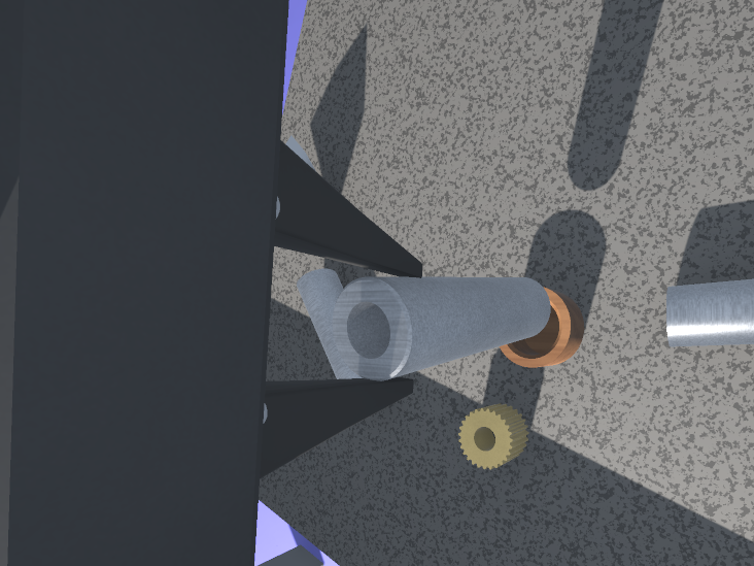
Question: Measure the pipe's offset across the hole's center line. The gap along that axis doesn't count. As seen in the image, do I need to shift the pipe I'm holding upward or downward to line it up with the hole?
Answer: downward
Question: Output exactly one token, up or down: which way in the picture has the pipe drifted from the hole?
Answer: up
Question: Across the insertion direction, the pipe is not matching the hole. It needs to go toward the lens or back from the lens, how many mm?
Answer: Back from the lens, 3 mm.
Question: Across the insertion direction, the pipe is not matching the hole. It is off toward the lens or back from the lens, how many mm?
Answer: Toward the lens, 3 mm.
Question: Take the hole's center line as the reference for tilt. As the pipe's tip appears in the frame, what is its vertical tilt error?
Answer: Tip tilted up
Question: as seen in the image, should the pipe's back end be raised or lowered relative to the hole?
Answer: it should be raised.
